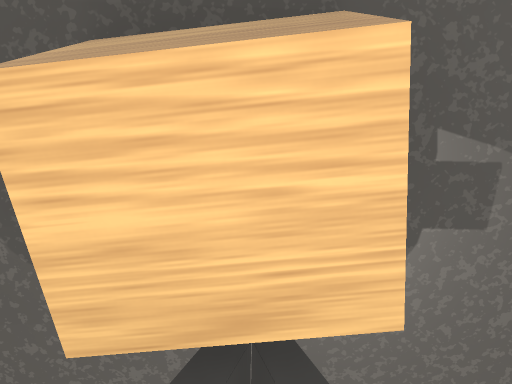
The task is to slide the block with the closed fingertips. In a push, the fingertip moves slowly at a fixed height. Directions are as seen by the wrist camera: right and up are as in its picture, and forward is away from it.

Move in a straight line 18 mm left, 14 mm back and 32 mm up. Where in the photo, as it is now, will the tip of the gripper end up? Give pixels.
[167, 199]

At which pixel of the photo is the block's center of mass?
[222, 162]

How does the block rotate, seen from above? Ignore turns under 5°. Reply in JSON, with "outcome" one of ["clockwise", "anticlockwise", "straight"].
{"outcome": "clockwise"}
